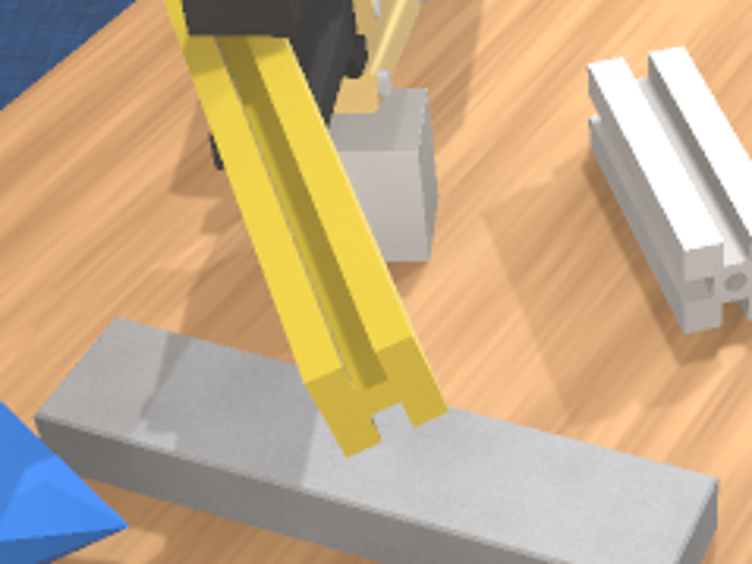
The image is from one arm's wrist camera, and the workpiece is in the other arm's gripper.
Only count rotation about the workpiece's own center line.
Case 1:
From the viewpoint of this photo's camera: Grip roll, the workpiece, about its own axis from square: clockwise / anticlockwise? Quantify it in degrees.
14° anticlockwise
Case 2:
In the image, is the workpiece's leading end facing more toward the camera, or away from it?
Toward
